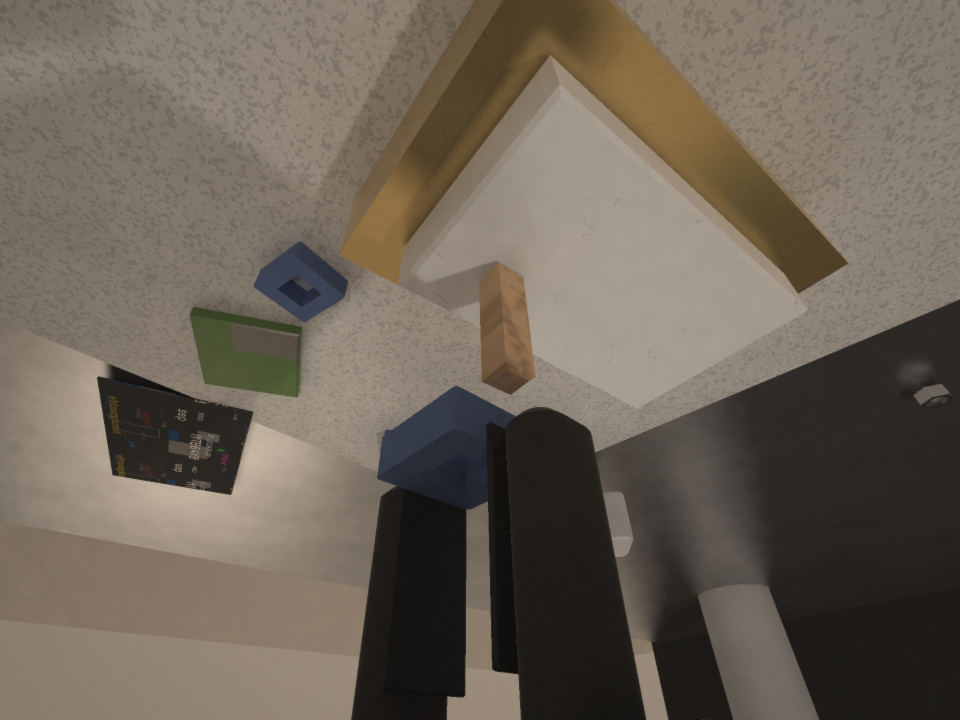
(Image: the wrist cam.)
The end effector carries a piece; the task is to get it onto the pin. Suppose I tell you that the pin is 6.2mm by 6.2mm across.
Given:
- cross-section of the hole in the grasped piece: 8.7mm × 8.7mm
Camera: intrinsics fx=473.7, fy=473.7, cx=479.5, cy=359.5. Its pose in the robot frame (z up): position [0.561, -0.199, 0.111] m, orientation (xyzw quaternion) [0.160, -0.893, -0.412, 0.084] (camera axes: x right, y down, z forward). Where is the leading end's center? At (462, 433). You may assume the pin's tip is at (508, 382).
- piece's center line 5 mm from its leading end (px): (462, 462)
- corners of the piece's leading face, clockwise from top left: (380, 436), (455, 383), (546, 430), (468, 472)
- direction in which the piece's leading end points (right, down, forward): [-0.02, -0.76, 0.65]
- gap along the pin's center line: 8 mm
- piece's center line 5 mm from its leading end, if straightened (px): (462, 462)
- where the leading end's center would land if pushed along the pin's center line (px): (463, 393)

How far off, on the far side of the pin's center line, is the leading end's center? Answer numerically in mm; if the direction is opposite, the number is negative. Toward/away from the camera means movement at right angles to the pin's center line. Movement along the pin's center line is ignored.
2

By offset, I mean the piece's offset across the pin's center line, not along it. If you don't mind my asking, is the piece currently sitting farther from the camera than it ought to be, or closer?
farther

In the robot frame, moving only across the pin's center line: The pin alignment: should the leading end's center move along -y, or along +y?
-y

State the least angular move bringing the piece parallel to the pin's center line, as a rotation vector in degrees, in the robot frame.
[0, 0, 0]

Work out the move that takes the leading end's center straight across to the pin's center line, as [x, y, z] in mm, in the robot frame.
[-6.1, -5.1, 0.0]

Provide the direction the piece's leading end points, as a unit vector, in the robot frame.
[0.00, 0.00, -1.00]

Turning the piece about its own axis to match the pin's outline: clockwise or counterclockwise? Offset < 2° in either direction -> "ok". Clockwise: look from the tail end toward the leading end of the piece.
counterclockwise

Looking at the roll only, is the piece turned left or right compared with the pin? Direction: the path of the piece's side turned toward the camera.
right
